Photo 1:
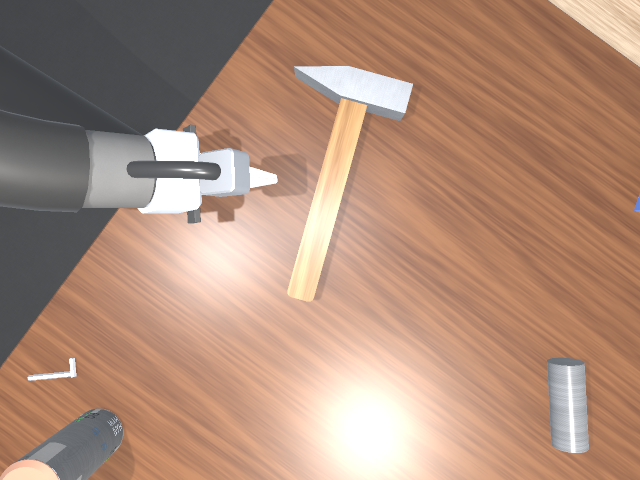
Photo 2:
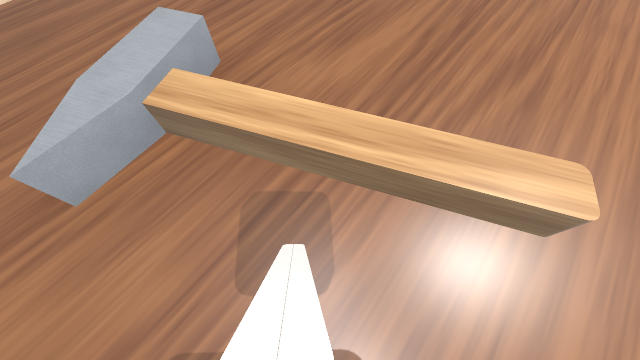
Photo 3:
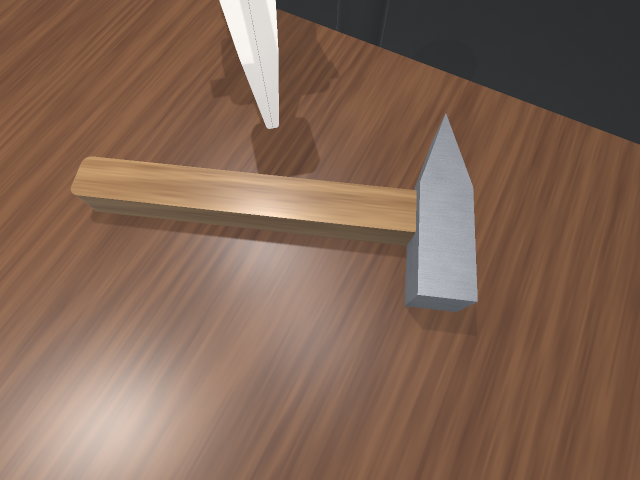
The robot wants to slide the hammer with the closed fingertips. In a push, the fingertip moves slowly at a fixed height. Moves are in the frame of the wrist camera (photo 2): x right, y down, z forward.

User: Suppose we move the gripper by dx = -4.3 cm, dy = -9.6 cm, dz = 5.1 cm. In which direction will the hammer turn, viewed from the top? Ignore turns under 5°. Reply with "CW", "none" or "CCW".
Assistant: CCW

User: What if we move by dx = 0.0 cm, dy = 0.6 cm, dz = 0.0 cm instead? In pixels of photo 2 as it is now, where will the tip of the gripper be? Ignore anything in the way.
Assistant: (295, 262)

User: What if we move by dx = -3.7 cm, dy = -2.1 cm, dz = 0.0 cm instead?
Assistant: (206, 198)
